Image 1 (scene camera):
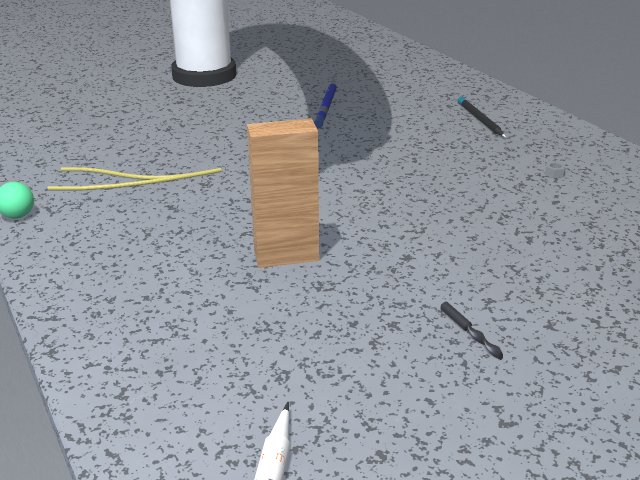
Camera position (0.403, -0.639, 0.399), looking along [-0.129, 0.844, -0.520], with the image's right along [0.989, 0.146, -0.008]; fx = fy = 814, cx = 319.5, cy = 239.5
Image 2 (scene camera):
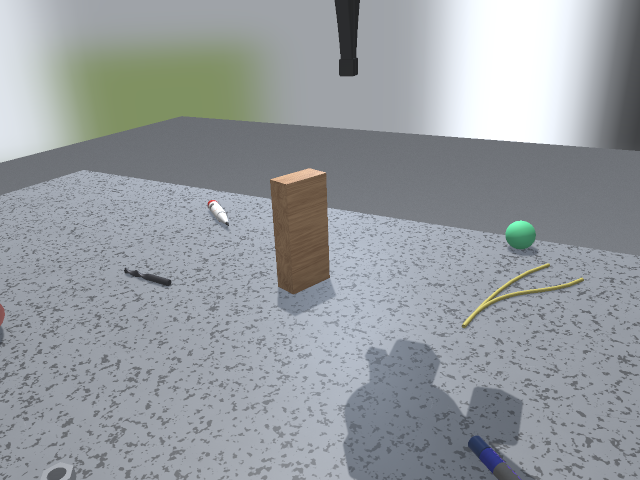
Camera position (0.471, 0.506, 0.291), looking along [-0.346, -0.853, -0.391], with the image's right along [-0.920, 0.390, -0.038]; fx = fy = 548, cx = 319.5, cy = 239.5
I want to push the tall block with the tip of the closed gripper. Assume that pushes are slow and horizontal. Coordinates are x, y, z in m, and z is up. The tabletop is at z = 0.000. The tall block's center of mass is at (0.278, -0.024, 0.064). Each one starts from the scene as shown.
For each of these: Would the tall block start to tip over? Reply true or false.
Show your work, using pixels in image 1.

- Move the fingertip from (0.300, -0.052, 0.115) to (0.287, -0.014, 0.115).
Center of mass: (284, 195)
Path: (302, 157) to (294, 136)
The push is 0.115 m up, and the edge of the base is 0.015 m past the center of mass.
Tipping takes table friction over about 0.1, and most tables have more.
Answer: true

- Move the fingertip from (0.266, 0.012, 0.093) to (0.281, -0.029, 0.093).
Center of mass: (284, 195)
Path: (277, 146) to (285, 167)
The push is 0.093 m up, and the edge of the base is 0.014 m past the center of mass.
Tipping takes table friction over about 0.2, and most tables have more.
Answer: true
